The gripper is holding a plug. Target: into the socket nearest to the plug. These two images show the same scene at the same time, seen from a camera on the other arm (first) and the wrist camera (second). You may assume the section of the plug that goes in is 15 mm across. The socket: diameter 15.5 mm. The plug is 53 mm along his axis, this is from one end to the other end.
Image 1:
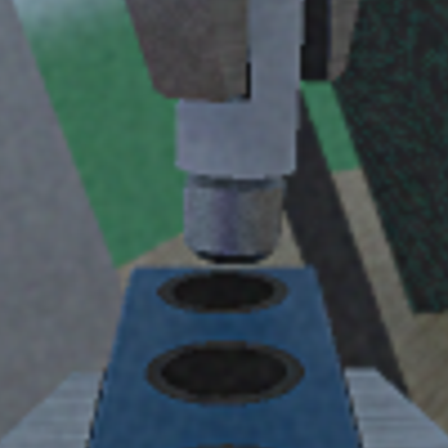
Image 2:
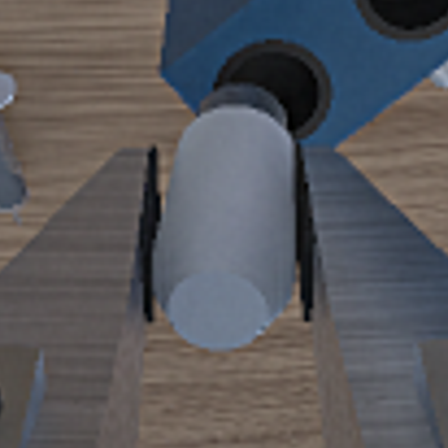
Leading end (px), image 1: (231, 256)
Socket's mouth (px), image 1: (223, 290)
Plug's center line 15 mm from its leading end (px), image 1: (235, 160)
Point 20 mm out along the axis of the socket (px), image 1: (222, 160)
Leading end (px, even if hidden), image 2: (241, 120)
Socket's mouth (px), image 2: (272, 95)
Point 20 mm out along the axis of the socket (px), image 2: (279, 151)
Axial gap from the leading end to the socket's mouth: 3.6 mm
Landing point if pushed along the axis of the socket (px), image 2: (240, 111)
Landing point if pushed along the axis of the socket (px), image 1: (231, 277)
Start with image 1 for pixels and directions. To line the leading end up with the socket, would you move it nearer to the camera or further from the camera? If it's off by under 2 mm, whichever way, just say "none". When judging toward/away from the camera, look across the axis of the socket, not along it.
Nearer
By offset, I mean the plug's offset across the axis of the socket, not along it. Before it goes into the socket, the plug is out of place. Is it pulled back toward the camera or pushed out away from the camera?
Pushed out
